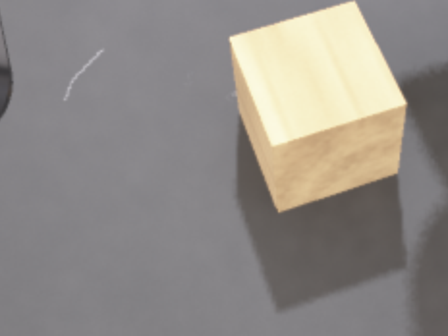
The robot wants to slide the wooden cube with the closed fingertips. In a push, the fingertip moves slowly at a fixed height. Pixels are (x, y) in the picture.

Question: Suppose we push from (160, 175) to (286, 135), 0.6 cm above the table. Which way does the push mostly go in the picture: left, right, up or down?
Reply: right

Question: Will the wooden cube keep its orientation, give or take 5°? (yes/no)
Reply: yes
